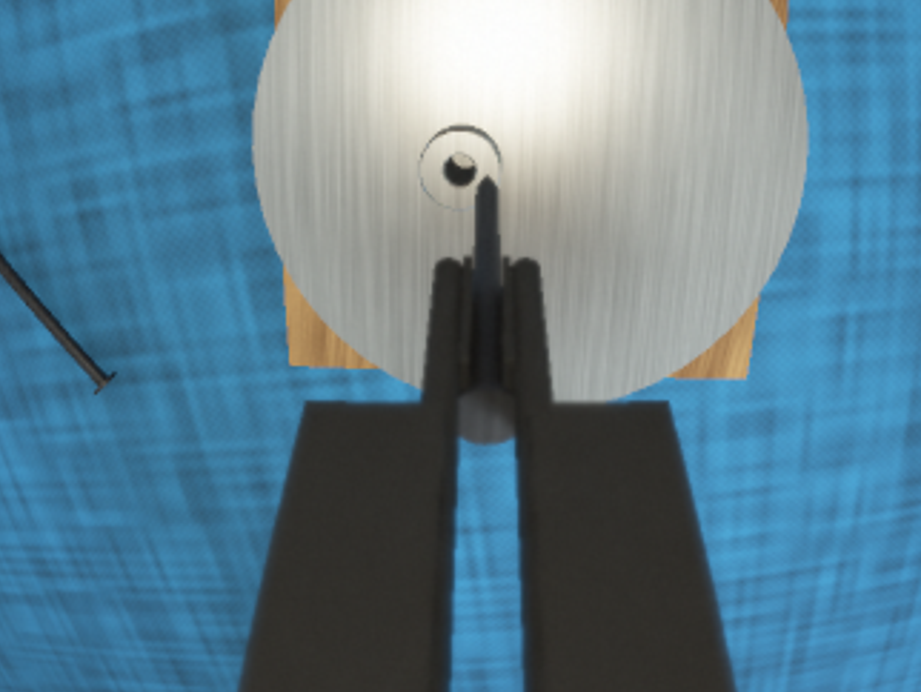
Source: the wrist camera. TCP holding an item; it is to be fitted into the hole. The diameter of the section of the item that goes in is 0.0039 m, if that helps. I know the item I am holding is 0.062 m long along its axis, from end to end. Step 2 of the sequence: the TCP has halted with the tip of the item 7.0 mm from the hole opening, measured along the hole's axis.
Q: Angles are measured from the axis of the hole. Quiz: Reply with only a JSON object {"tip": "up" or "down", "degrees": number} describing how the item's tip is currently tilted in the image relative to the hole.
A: {"tip": "up", "degrees": 16}

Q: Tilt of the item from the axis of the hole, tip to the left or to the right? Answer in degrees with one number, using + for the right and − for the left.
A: -1

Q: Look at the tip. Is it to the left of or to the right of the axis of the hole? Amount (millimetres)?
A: 5.3 mm right

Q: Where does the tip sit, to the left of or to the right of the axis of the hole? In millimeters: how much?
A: 5.3 mm right
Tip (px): (487, 176)
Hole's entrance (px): (459, 170)
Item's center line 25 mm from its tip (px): (487, 248)
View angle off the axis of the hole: 10 degrees
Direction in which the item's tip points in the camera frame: [0.00, -0.60, 0.80]
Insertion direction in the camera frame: [0.02, -0.36, 0.93]
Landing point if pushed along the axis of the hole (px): (487, 169)
